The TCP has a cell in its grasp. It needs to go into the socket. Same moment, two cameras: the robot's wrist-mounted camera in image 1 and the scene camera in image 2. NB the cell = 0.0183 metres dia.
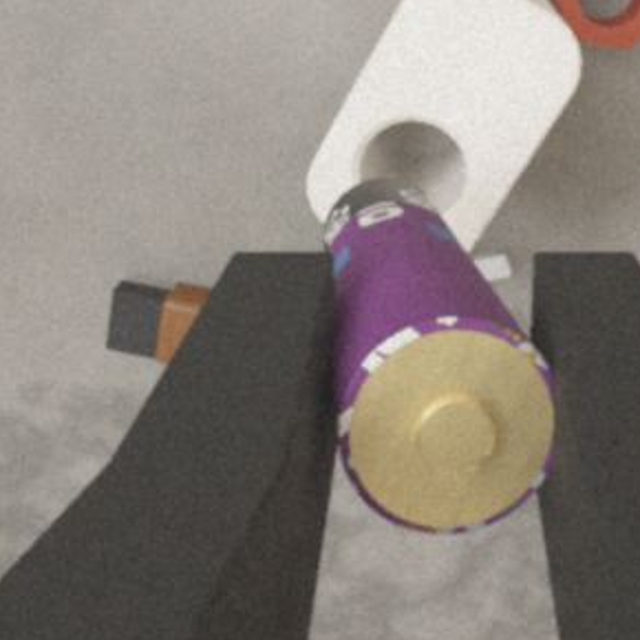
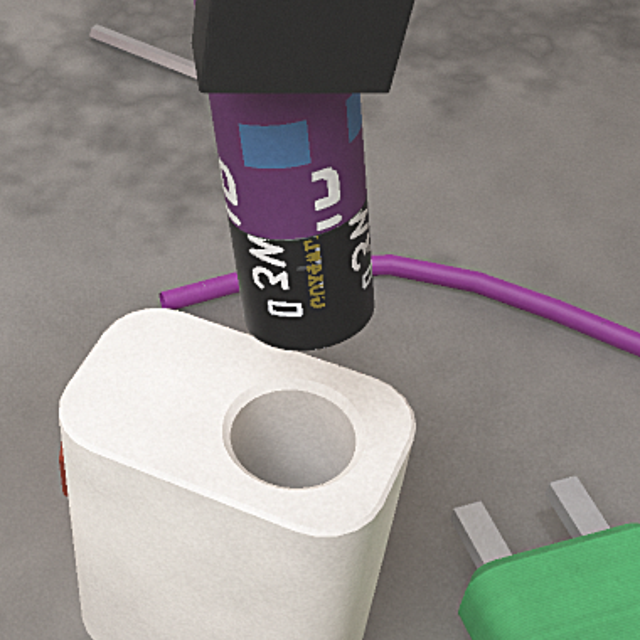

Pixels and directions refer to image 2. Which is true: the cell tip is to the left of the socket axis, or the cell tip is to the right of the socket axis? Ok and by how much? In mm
0 mm

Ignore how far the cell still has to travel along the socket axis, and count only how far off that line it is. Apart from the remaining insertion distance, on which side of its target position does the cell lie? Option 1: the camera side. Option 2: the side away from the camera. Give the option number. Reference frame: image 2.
1

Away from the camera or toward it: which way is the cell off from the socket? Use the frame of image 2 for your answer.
toward

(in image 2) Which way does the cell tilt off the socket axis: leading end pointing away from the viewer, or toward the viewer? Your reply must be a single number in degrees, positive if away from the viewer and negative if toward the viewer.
-7.7

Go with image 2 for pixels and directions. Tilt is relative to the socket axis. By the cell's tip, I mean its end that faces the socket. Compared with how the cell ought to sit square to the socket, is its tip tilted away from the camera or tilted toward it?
Toward it

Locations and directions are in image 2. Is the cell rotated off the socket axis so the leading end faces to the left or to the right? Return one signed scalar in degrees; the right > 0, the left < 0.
10.9

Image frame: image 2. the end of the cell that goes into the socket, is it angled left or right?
right
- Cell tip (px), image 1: (382, 235)
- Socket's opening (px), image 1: (412, 174)
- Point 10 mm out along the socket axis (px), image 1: (409, 193)
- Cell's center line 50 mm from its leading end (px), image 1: (427, 358)
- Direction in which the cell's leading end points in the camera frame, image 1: [-0.14, -0.12, 0.98]
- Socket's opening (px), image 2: (293, 432)
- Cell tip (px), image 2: (308, 311)
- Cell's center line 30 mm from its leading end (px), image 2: (287, 122)
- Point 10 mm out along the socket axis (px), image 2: (298, 392)
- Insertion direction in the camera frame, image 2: [0.05, 0.60, 0.80]
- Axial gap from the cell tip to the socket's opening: 31 mm
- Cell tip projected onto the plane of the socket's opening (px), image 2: (291, 446)
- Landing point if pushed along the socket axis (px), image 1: (397, 171)

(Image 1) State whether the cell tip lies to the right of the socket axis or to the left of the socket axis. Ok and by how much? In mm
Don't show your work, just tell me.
Left, 3 mm

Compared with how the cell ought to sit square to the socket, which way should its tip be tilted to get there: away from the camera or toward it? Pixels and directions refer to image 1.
Toward it

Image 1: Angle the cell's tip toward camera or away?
toward
